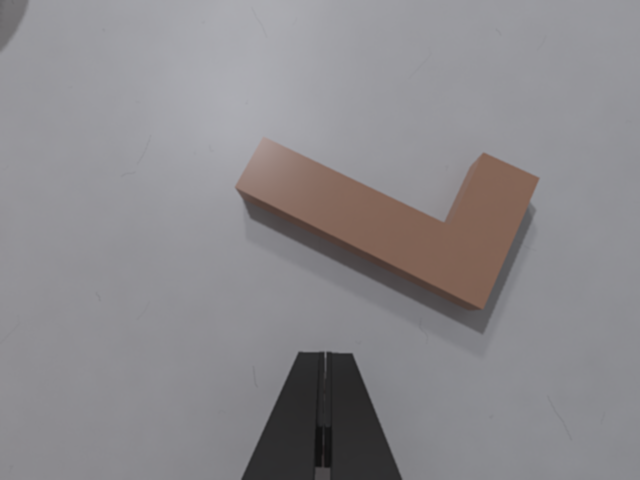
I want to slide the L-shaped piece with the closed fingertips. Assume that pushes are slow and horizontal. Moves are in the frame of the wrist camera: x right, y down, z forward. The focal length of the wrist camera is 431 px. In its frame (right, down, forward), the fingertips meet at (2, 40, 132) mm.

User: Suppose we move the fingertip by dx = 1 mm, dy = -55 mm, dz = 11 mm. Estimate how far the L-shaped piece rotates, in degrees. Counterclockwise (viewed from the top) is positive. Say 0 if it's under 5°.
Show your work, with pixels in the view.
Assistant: The push goes from (325, 370) to (327, 195).
In the view, it goes mostly up.
The center of mass is at (395, 219).
The push's line passes left of the center of mass.
Pushing up, left of the center of mass, turns it clockwise.
Answer: -26
